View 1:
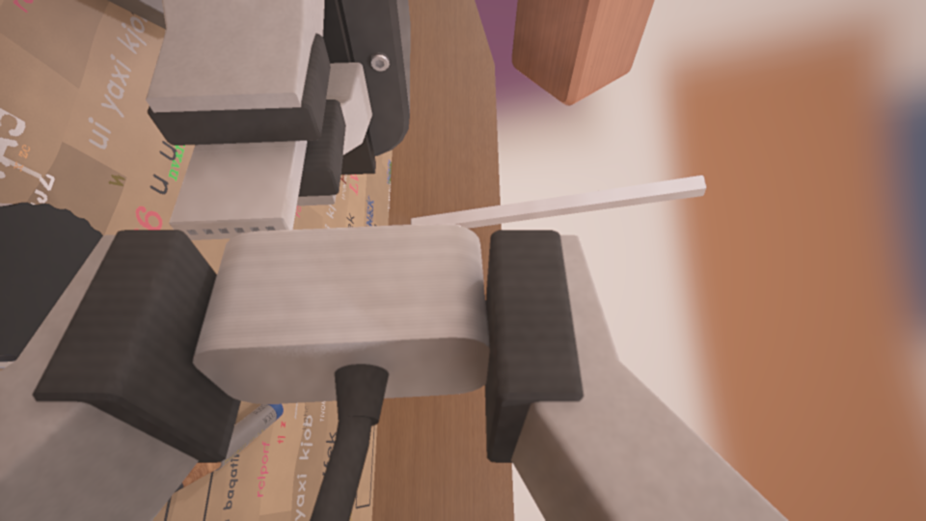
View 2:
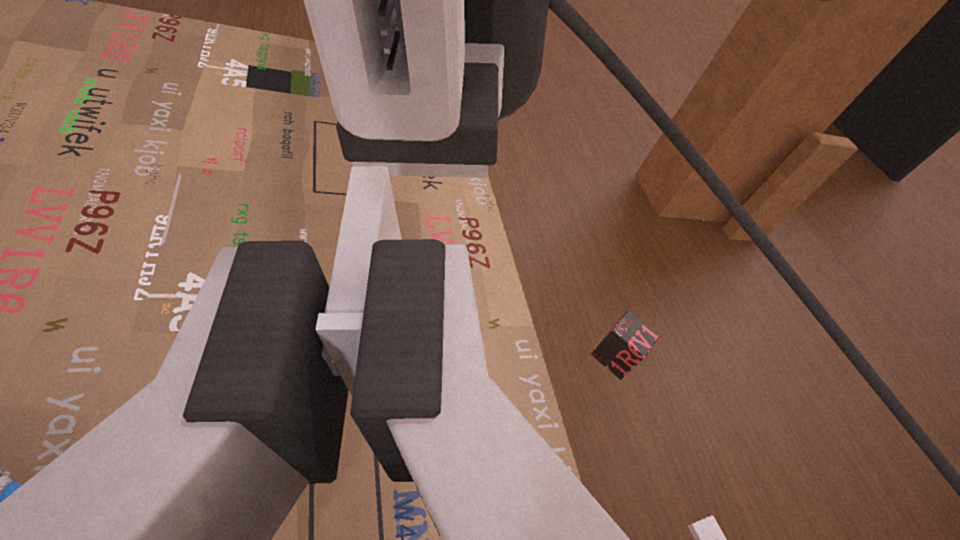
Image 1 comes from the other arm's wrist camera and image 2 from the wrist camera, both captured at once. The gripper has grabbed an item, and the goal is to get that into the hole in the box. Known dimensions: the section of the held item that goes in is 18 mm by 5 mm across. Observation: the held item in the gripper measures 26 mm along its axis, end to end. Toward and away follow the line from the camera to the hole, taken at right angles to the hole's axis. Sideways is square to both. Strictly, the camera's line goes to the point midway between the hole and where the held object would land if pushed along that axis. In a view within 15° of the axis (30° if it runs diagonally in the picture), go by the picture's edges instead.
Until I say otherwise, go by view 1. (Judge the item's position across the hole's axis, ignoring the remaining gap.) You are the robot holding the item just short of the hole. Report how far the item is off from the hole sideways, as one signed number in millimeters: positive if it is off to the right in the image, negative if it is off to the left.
-20.7 mm
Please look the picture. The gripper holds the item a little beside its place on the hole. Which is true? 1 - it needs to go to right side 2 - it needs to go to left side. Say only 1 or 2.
1
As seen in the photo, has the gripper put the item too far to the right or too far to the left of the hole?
It has put it too far to the left.
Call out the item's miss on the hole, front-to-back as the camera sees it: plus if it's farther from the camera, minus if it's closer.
+10.7 mm
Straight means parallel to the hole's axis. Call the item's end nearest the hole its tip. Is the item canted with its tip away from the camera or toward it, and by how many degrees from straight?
Tip away from the camera, 3°
